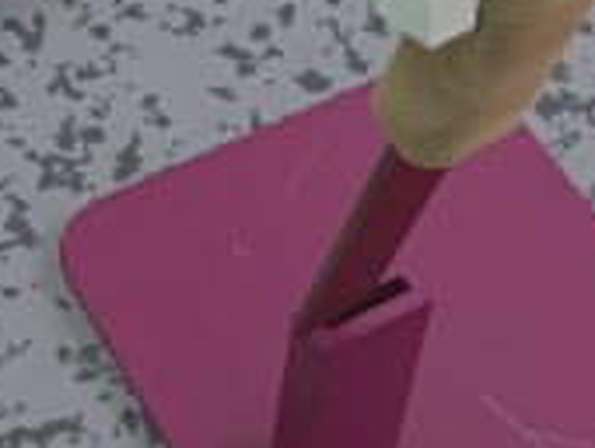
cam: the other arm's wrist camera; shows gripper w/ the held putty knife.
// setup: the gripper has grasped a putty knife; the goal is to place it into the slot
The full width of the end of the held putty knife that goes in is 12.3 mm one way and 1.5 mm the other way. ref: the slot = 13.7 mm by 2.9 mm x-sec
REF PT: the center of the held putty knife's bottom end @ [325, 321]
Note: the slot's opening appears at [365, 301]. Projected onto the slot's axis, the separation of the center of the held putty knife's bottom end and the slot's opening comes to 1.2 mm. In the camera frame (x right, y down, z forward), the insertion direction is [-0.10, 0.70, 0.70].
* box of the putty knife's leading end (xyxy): [294, 302, 356, 340]
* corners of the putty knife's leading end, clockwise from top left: [294, 335], [352, 302], [356, 307], [297, 340]
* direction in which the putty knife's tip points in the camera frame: [-0.20, 0.55, 0.81]
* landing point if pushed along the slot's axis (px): [324, 326]
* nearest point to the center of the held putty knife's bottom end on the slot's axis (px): [366, 297]

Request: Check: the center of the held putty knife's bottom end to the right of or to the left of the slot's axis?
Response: left

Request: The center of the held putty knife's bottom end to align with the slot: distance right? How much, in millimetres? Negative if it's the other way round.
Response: +4.7

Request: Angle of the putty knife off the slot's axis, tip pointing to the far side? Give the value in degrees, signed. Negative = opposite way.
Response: +9

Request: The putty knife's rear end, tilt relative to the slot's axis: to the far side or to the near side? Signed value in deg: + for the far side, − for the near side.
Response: -9

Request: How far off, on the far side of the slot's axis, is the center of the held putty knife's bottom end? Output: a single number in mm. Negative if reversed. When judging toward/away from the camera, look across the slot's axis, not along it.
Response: -5.1

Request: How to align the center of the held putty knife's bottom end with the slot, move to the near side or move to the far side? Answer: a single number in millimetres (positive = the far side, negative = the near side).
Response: +5.1

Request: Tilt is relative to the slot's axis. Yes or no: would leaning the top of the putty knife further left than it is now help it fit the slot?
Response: yes

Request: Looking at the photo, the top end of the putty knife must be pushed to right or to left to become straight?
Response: left
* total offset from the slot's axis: 6.9 mm
